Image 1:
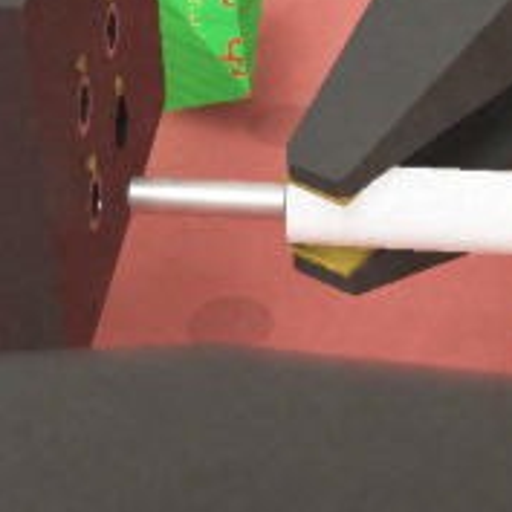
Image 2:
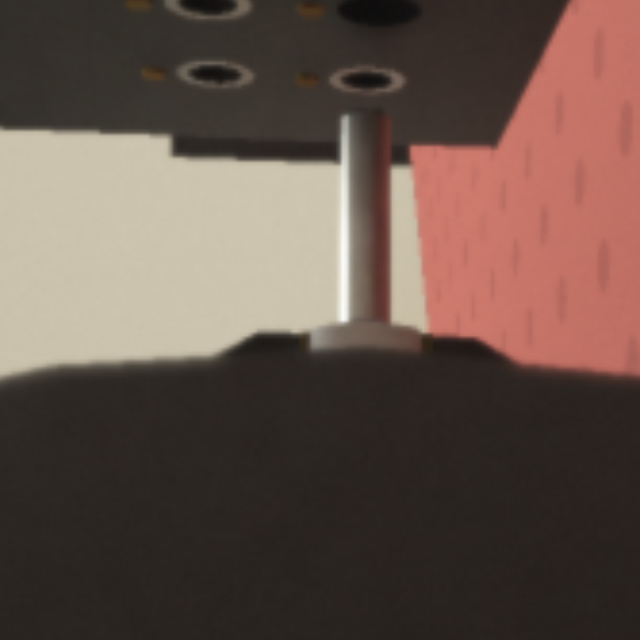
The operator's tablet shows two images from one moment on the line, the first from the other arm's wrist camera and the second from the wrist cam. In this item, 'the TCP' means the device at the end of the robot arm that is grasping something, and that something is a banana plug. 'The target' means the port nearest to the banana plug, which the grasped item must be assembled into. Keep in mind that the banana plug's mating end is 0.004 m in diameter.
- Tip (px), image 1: (127, 194)
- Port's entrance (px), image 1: (94, 201)
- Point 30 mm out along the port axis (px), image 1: (370, 211)
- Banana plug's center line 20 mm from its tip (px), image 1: (309, 203)
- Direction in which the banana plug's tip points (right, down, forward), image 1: [-0.99, -0.03, 0.16]
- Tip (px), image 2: (366, 112)
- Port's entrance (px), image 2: (366, 80)
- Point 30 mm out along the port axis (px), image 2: (358, 448)
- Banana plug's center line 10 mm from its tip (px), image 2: (366, 231)
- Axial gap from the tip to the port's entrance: 3.3 mm
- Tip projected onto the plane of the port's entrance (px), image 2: (367, 73)
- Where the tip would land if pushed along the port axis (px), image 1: (97, 193)
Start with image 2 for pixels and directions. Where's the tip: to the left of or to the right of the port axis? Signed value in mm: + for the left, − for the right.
-0.1
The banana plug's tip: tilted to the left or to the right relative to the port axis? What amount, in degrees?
1.0 deg left
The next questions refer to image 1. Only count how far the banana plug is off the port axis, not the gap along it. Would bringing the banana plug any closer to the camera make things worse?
No
